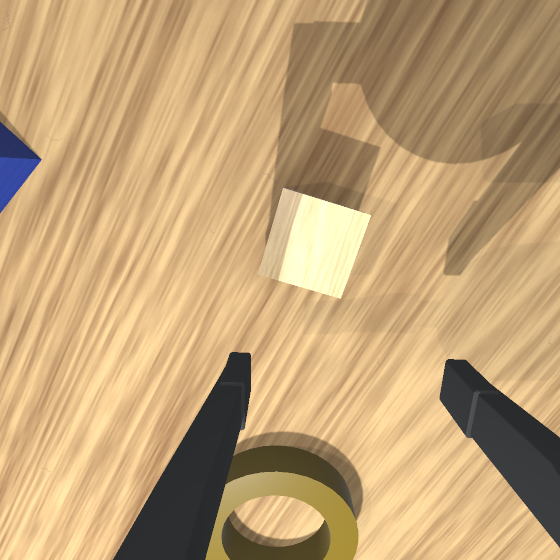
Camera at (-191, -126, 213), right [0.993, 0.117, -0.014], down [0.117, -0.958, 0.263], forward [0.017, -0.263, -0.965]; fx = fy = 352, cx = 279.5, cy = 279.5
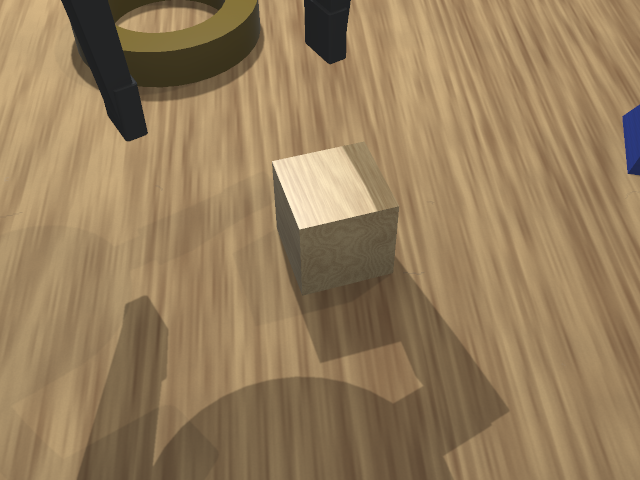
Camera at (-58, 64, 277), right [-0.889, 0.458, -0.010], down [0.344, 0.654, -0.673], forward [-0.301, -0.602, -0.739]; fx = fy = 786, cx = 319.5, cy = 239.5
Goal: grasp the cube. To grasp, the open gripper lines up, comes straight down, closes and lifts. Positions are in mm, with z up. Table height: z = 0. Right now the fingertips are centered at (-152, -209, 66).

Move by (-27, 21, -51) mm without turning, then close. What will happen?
A finger catches its edge, and pushes it aside.

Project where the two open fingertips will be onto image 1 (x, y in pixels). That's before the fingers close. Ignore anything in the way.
(217, 292) and (367, 297)

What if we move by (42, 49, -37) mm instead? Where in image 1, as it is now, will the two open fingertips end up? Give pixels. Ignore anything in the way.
(344, 265) and (511, 270)

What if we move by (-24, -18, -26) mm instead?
(208, 373) and (370, 378)
